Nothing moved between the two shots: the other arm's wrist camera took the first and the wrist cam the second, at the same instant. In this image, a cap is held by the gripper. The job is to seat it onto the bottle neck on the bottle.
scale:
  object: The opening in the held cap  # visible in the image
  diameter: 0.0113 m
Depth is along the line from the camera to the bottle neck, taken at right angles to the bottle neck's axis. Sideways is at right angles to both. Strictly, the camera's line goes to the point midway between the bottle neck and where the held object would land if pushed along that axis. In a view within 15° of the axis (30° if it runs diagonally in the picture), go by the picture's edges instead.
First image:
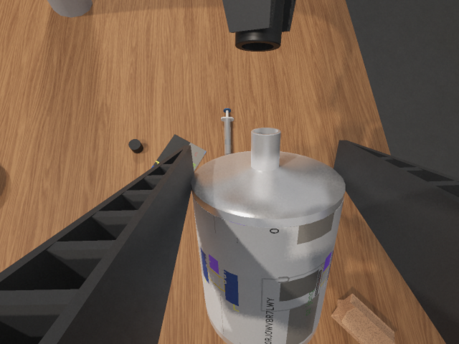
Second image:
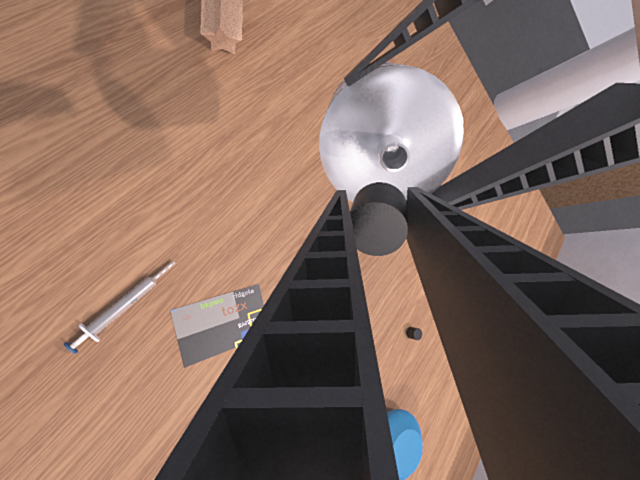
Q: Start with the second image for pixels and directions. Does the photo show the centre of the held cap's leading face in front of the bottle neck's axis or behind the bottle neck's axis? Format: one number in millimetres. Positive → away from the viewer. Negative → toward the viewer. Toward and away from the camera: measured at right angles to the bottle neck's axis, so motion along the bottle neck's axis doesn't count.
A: 4
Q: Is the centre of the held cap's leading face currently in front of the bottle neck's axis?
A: no
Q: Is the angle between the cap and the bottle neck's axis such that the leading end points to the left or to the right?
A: right
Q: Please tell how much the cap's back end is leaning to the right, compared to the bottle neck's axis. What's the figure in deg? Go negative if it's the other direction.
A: -8
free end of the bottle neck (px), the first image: (265, 130)
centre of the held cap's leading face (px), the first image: (257, 46)
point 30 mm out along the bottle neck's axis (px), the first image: (268, 35)
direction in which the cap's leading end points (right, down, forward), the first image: [-0.03, 0.96, 0.29]
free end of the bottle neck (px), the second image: (394, 157)
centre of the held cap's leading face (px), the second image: (379, 207)
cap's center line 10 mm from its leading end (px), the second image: (377, 222)
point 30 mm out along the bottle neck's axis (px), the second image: (408, 187)
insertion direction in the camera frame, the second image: [0.08, -0.50, 0.86]
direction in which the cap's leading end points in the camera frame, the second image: [0.22, -0.51, 0.83]
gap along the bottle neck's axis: 28 mm
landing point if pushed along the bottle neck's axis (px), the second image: (373, 176)
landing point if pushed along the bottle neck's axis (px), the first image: (256, 124)
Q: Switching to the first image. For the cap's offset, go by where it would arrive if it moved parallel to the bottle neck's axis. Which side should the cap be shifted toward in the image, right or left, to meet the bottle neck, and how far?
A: Right, 4 mm
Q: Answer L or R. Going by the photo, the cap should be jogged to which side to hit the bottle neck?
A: R
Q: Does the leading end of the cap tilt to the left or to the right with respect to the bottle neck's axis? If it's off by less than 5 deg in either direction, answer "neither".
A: neither
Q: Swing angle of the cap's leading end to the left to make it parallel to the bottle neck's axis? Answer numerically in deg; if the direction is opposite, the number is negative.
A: -3
